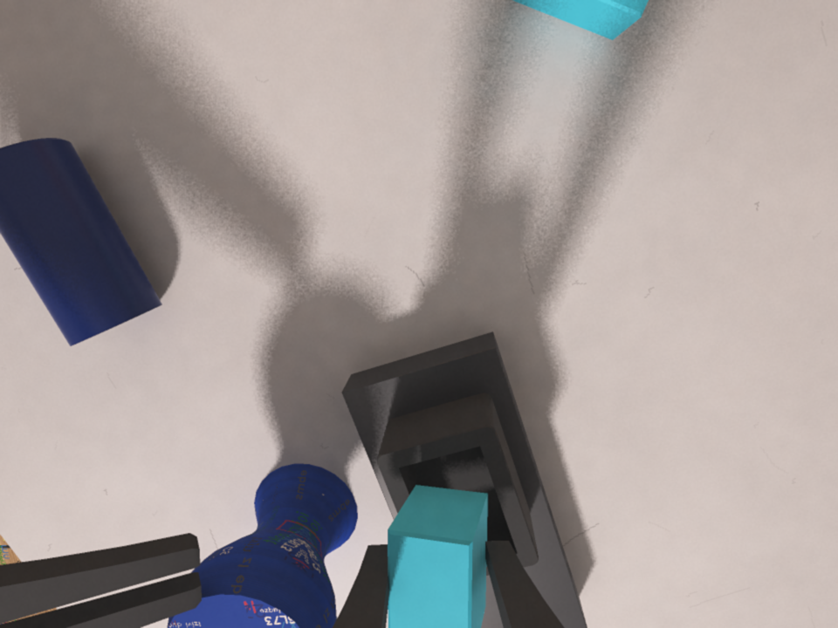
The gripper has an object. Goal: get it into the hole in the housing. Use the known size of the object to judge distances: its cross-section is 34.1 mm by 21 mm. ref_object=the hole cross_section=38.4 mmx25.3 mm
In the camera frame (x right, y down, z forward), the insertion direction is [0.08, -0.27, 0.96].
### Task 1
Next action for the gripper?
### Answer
Swing the object's rear end 10.6° to the right and 9.3° away from the viewer, pivoting on its leading end. Roll it 17.6° anticlockwise, as seen from its rear end. Move the object 2.1 mm to the right and 5.7 mm toward the viewer. Then push it straight in.

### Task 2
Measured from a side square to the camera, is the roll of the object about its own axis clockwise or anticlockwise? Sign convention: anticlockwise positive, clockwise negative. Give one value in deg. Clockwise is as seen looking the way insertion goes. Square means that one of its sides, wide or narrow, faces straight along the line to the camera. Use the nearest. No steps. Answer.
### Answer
19.0

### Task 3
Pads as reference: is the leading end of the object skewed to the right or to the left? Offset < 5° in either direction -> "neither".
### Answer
right
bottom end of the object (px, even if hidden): x=451, y=543
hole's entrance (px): x=459, y=511
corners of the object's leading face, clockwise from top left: x=419, y=486, x=485, y=494, x=483, y=601, x=418, y=590
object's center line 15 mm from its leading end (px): x=439, y=573
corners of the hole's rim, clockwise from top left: x=398, y=467, x=480, y=446, x=517, y=553, x=439, y=571
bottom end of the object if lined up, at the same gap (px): x=458, y=527
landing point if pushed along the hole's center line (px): x=451, y=527
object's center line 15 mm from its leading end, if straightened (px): x=450, y=582
